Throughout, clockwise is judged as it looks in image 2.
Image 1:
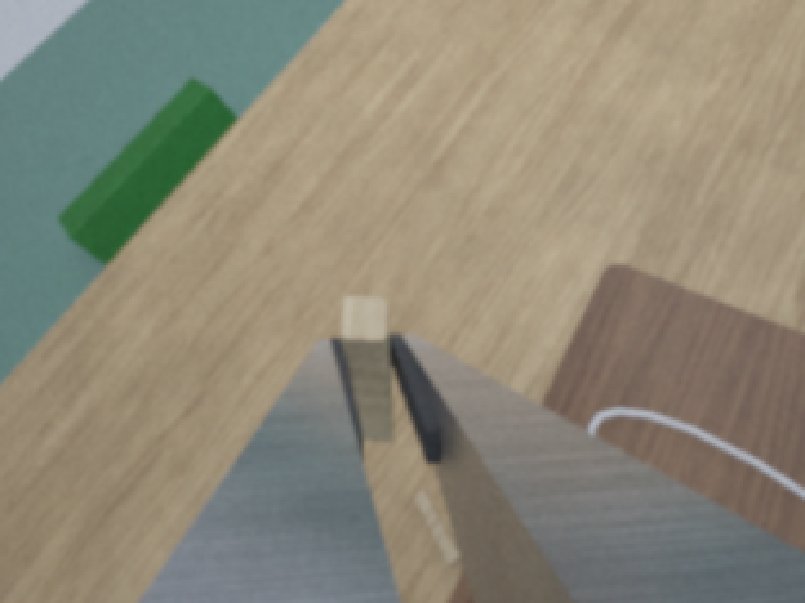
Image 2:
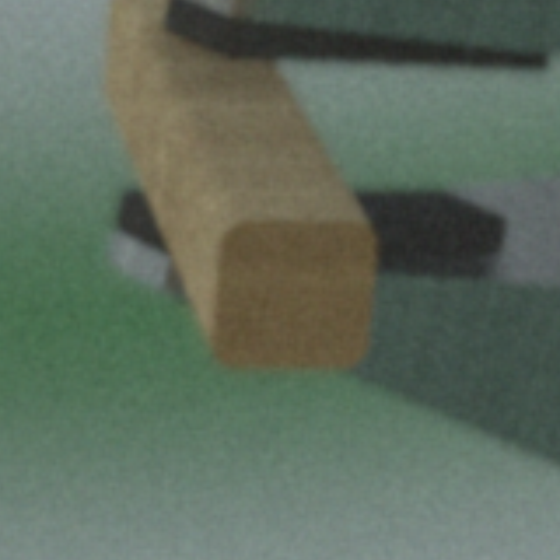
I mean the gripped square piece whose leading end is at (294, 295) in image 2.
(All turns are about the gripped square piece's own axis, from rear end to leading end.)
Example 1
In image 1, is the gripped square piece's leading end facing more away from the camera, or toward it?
Away
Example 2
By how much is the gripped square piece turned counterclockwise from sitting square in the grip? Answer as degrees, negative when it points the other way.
+11
